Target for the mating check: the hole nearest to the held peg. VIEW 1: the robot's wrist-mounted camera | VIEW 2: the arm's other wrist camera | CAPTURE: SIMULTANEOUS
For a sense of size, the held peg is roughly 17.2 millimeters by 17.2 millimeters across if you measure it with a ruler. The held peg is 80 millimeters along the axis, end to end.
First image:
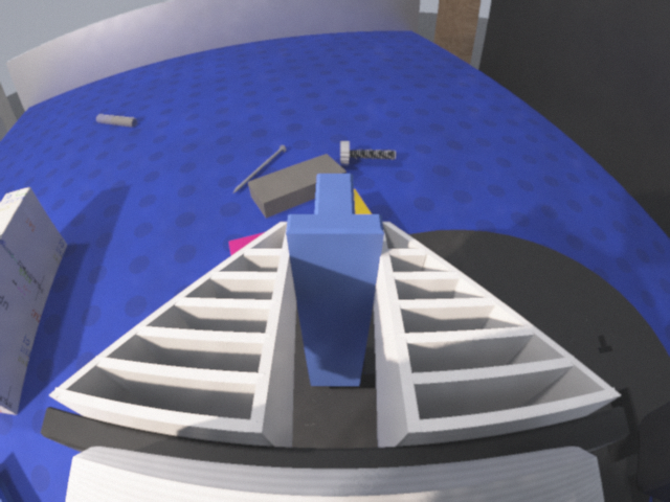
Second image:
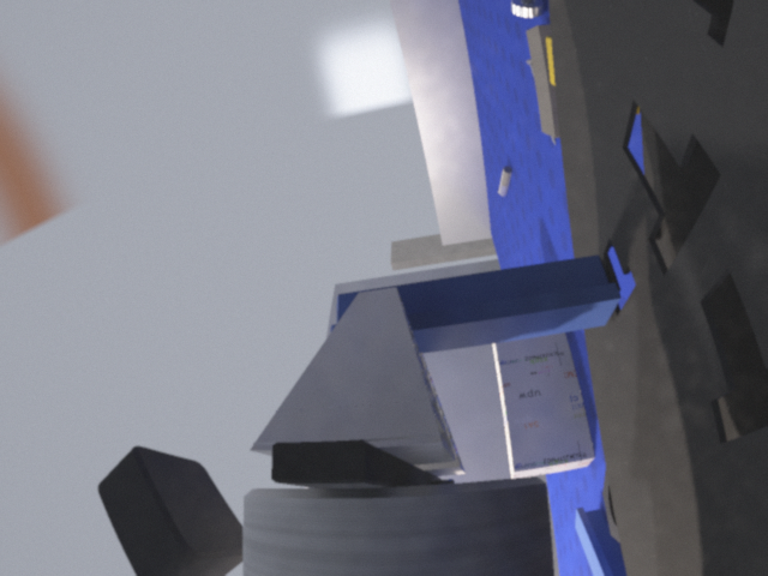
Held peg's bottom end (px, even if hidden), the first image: (334, 364)
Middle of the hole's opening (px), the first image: (353, 366)
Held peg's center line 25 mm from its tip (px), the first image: (334, 334)
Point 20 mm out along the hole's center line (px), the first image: (356, 343)
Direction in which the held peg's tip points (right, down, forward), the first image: [0.00, 0.66, 0.76]
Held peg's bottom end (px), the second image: (606, 286)
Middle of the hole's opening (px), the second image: (616, 272)
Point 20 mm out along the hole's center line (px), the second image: (549, 283)
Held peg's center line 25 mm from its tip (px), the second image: (525, 299)
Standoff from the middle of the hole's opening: 1.4 mm
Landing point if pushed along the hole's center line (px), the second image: (610, 285)
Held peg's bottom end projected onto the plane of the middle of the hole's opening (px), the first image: (334, 366)
